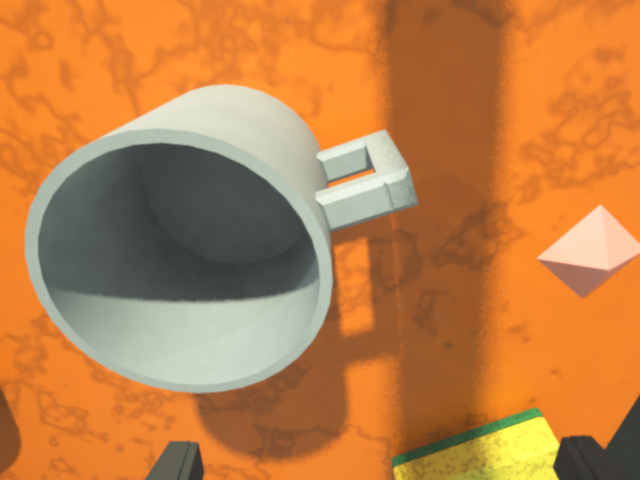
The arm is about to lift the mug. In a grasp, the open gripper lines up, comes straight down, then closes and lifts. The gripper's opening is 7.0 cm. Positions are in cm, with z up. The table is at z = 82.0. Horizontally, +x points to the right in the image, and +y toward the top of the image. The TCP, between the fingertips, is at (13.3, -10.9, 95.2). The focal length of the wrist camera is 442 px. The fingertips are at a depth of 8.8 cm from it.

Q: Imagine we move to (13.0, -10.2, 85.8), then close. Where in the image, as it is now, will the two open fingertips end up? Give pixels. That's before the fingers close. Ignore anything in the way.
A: (250, 226) and (433, 223)

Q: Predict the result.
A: It's held firmly, and lifts cleanly.

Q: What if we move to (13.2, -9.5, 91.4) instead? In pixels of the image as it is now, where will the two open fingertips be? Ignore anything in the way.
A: (225, 289) and (492, 284)

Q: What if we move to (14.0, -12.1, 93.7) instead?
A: (248, 434) and (541, 430)
